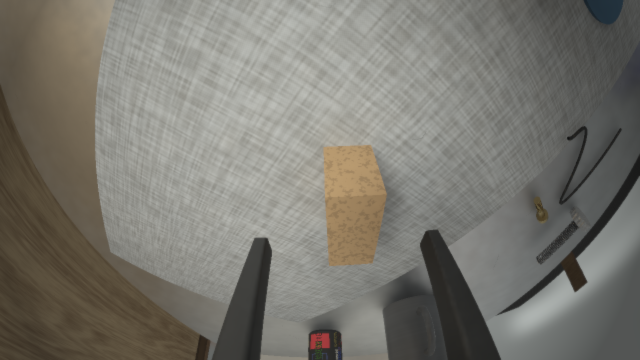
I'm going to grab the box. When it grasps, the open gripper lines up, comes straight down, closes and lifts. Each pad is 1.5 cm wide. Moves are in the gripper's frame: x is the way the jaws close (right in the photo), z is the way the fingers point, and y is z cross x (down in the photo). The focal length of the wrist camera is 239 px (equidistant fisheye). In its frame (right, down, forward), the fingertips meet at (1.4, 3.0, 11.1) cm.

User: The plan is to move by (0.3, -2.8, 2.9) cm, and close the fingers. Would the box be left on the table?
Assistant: Yes.

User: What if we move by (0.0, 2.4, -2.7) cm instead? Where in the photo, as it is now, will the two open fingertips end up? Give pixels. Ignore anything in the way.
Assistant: (274, 313) and (421, 305)

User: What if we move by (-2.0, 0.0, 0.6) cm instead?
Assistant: (234, 234) and (382, 231)

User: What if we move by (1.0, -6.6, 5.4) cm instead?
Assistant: (285, 73) and (430, 74)

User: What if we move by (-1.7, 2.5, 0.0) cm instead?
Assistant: (250, 267) and (382, 265)
